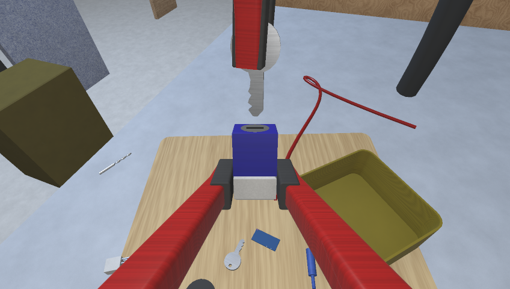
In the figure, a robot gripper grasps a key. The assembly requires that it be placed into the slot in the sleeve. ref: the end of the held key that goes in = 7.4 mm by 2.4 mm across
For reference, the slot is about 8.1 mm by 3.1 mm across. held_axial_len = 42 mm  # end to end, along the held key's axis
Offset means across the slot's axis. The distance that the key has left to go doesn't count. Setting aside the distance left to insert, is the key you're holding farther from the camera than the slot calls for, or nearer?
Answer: Farther
